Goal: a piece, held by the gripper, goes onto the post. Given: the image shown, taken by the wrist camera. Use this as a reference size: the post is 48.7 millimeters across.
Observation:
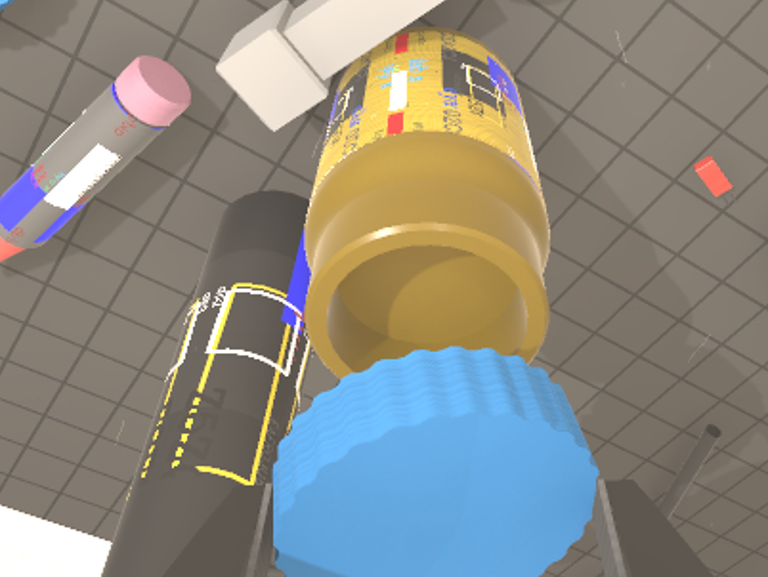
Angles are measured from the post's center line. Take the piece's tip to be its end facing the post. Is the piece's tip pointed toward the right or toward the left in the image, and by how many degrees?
Toward the left, 11°
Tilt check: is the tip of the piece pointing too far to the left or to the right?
left
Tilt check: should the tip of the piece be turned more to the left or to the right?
right
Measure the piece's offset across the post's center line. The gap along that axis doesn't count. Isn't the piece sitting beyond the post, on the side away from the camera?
Yes
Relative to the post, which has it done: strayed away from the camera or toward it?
away
